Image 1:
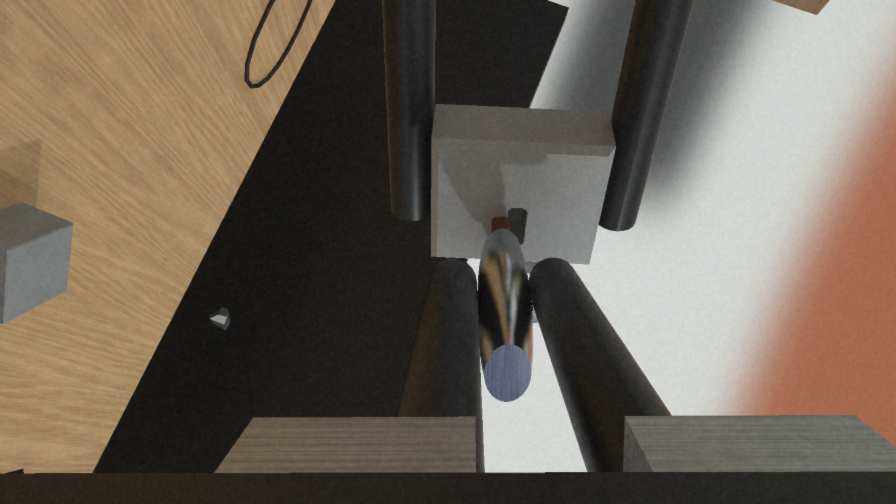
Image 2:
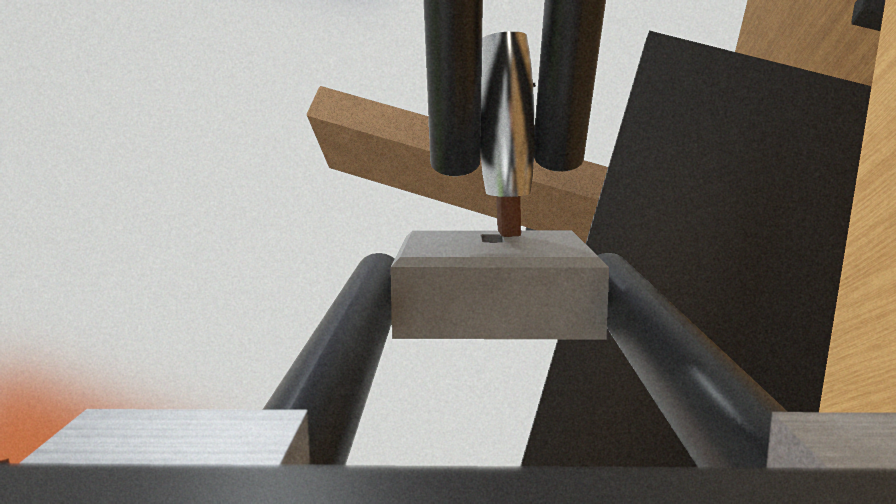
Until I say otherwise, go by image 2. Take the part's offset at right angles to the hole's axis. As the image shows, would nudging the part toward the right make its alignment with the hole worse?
Yes

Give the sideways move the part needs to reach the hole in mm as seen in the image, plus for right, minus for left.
-4 mm

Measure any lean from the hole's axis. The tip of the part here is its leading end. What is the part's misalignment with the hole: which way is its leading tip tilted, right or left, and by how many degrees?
Right, 2 degrees

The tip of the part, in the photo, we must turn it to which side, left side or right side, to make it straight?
left

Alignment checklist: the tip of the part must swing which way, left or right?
left

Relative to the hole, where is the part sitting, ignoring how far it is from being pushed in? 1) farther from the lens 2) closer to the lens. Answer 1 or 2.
1

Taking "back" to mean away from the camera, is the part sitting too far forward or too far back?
too far back
